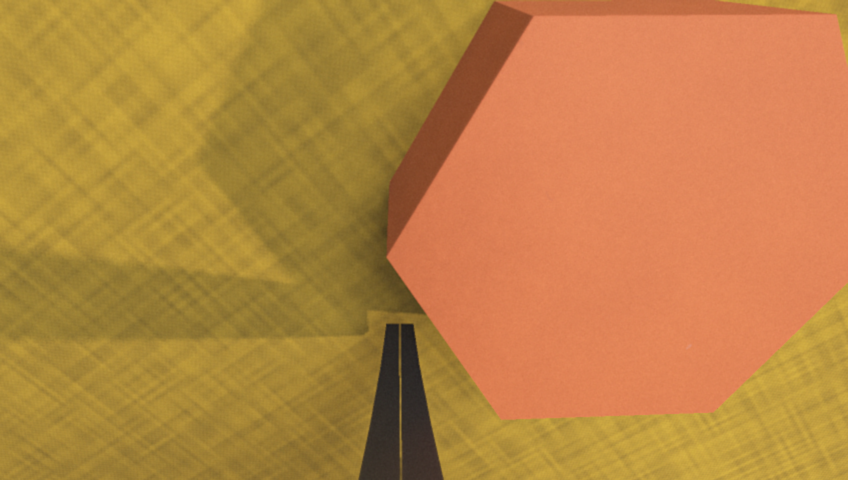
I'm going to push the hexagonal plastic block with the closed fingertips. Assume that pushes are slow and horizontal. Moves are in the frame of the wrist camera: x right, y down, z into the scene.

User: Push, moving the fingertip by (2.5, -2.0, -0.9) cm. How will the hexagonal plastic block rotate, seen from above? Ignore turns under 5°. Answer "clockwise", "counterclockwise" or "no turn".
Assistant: no turn

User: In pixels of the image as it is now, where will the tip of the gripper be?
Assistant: (528, 244)

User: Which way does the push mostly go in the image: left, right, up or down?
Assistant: right

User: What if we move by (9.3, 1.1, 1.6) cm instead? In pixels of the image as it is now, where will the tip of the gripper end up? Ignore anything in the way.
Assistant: (800, 373)

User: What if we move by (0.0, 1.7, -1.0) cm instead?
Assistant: (397, 440)
